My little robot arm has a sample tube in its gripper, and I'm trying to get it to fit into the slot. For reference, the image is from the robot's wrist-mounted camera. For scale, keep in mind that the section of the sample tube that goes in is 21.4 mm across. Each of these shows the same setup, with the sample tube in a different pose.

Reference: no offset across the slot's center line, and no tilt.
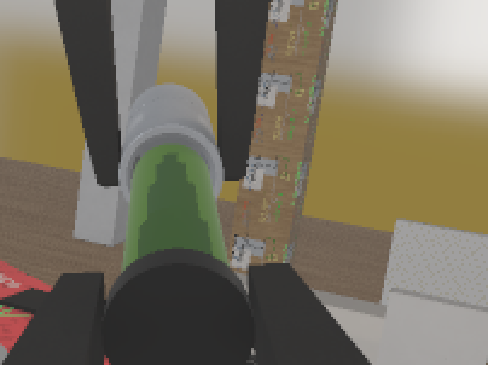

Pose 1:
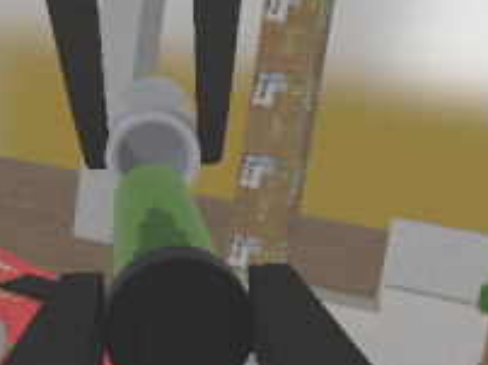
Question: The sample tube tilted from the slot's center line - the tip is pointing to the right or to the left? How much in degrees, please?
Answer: 3° left

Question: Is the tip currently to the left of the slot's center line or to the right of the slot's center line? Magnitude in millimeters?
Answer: 0.2 mm right
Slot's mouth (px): (152, 159)
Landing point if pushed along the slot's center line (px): (153, 174)
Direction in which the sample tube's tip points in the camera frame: [-0.07, -0.24, 0.97]

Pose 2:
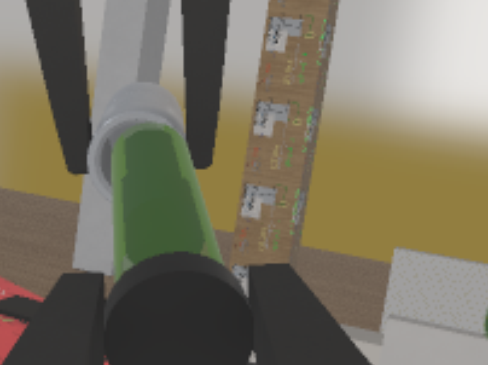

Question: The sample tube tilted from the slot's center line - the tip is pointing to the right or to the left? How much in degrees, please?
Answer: 4° left

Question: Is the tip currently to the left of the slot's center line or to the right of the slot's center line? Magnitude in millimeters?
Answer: 3.7 mm right
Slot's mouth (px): (138, 162)
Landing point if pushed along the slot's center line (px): (150, 149)
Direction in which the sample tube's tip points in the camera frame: [-0.08, -0.38, 0.92]

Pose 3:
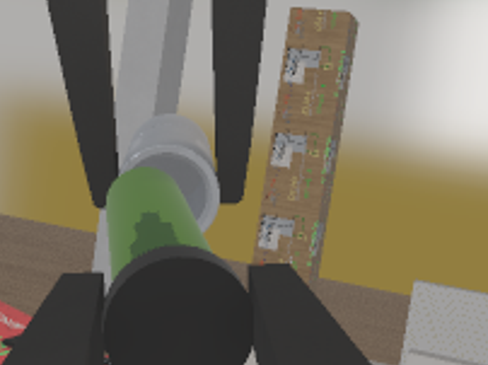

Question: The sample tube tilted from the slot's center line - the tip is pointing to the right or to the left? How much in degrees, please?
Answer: 6° left

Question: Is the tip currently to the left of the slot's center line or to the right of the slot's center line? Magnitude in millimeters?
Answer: 6.3 mm left
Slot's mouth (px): (167, 197)
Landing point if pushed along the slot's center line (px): (144, 202)
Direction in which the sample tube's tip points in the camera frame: [-0.10, -0.22, 0.97]

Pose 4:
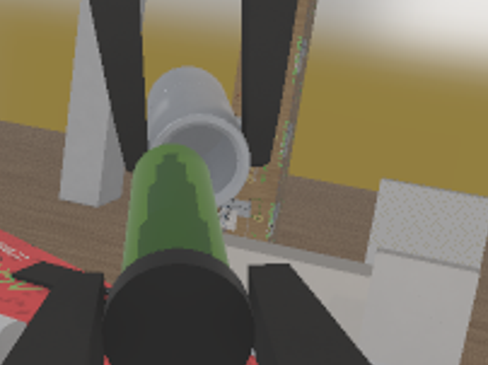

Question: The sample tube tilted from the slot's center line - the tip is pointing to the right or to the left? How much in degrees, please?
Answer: 1° right

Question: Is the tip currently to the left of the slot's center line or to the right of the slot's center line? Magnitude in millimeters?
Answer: 8.6 mm left
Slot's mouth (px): (199, 164)
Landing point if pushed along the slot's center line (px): (169, 167)
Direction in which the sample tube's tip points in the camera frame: [-0.01, -0.30, 0.95]

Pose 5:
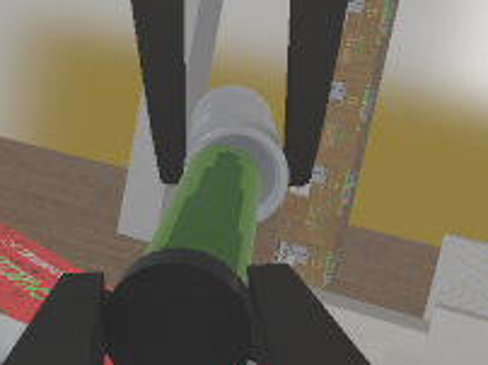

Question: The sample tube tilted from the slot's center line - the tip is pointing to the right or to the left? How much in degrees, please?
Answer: 5° right

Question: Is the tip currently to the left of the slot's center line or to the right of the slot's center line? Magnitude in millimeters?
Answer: 3.7 mm left
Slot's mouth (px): (235, 178)
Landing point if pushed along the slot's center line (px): (222, 178)
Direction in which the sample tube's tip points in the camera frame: [0.15, -0.30, 0.94]

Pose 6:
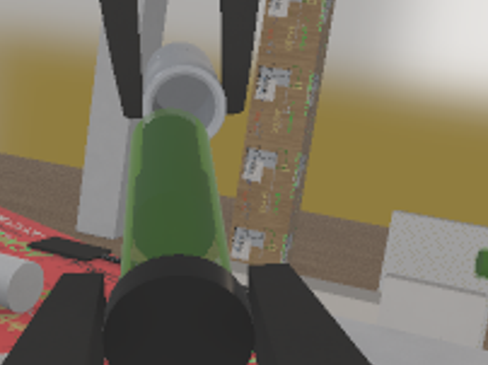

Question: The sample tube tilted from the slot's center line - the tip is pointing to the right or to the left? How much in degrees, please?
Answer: 0°

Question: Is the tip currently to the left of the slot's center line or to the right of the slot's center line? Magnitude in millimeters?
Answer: 5.6 mm left
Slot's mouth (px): (184, 107)
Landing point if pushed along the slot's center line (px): (168, 100)
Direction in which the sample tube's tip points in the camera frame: [-0.02, -0.42, 0.91]

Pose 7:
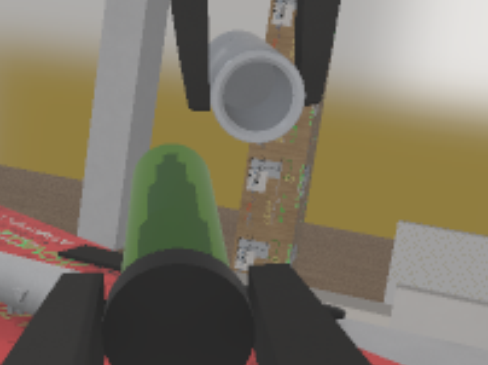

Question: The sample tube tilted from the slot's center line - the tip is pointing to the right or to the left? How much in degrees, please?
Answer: 0°

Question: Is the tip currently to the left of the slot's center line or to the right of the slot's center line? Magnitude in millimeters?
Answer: 27.9 mm left
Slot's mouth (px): (258, 97)
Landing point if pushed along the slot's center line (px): (169, 150)
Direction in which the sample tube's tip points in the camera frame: [-0.01, -0.30, 0.95]
